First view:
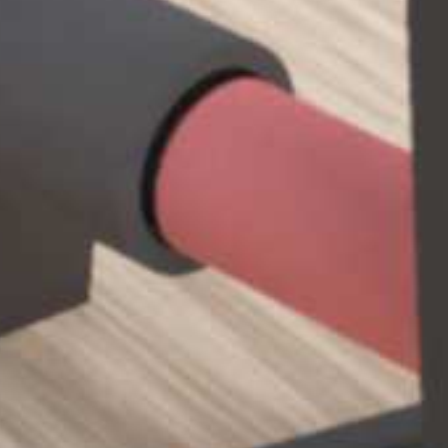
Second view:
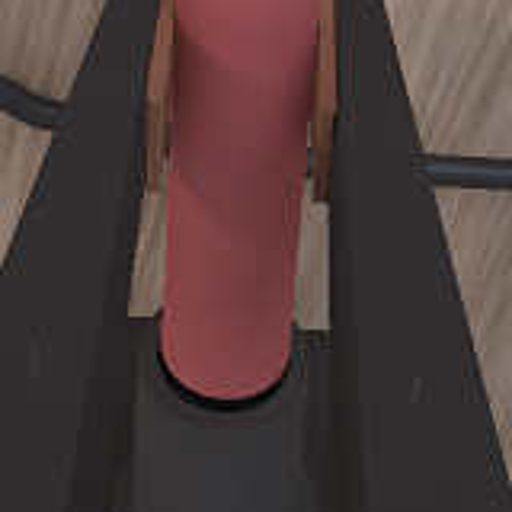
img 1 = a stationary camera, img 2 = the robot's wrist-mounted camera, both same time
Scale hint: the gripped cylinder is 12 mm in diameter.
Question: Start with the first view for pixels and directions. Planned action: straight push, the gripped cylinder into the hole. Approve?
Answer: Yes. It's lined up and straight, so slide it straight in.

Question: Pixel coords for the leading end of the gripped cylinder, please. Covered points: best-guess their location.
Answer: (210, 160)

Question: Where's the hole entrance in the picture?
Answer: (209, 159)

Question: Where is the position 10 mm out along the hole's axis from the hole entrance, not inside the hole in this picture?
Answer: (324, 216)

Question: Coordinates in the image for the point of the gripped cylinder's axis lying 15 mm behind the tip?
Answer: (383, 248)

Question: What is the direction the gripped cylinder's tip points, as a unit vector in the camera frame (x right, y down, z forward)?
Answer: [-0.68, -0.36, 0.64]

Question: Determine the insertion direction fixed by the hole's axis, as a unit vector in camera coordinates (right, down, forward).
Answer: [-0.68, -0.36, 0.64]

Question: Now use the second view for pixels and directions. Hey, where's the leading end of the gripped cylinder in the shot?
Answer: (225, 352)

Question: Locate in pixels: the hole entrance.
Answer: (223, 354)

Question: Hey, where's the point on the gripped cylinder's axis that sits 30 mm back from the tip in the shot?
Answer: (241, 91)

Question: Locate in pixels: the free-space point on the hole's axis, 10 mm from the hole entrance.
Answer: (228, 271)

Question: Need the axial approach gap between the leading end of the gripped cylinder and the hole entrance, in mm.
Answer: 0 mm

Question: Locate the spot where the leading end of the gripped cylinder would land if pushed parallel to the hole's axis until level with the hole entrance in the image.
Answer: (224, 354)

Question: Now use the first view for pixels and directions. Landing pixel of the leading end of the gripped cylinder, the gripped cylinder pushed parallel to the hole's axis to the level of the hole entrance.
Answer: (208, 159)
